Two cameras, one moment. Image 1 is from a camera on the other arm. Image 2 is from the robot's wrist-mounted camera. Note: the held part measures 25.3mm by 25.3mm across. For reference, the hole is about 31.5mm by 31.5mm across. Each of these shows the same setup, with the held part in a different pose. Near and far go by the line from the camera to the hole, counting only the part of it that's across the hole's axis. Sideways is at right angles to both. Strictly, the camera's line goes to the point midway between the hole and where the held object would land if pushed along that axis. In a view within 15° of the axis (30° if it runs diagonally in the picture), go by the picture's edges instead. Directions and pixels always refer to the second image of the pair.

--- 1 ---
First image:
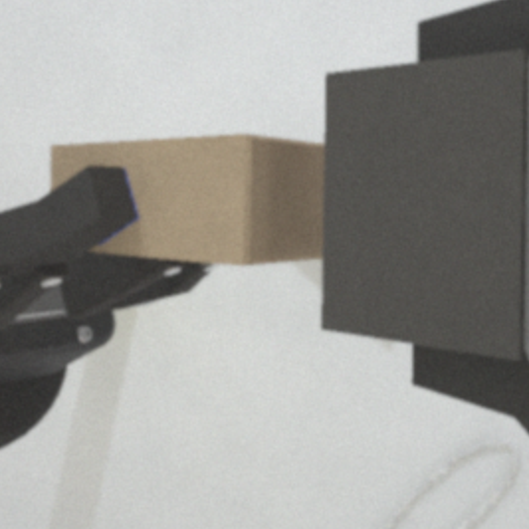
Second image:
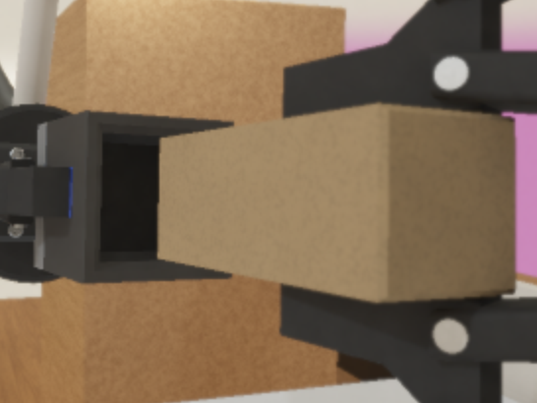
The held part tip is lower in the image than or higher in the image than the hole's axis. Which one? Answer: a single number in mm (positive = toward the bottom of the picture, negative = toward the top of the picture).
0.0

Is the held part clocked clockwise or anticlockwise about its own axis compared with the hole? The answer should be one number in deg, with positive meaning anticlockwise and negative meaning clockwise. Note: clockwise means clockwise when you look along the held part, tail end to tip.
0.0

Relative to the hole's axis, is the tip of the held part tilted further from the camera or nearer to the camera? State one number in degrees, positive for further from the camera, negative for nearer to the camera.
0.0

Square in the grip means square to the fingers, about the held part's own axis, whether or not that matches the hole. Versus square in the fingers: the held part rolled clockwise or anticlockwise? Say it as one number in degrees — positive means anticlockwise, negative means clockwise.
0.0

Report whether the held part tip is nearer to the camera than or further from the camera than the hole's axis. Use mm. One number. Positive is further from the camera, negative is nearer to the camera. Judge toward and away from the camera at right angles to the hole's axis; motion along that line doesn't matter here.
0.0

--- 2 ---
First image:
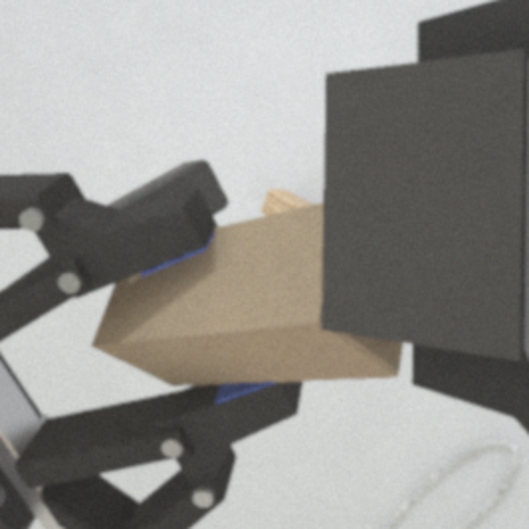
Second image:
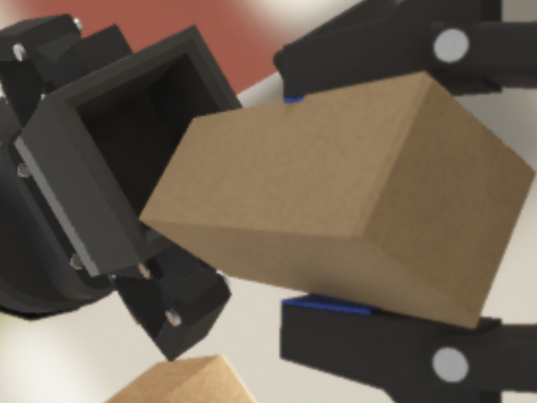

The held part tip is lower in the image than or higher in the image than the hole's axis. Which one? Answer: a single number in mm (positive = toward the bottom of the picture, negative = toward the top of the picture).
16.1

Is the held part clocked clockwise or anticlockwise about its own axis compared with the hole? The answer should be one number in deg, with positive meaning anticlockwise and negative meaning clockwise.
30.9

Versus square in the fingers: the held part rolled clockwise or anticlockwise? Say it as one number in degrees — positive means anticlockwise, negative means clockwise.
-29.8

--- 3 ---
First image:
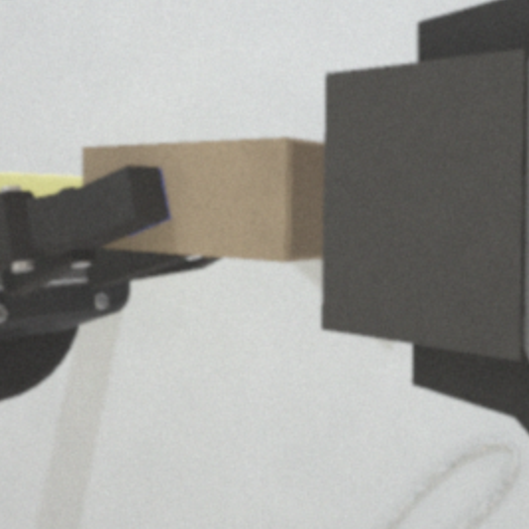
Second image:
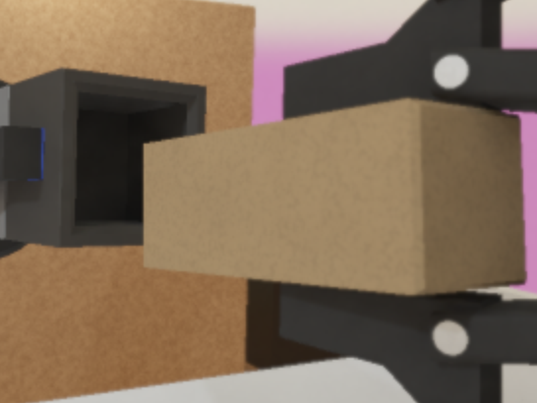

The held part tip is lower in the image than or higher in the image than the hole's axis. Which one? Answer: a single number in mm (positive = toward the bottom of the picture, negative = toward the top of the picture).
10.5

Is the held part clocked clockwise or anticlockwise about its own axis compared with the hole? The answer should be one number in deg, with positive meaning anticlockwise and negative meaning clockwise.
0.0

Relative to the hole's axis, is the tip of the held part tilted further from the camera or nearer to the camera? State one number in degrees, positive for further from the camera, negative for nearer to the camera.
-0.1

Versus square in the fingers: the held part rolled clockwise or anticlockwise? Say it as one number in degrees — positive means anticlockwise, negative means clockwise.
0.0

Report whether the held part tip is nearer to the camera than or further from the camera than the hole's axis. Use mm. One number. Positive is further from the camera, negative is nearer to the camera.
-0.6
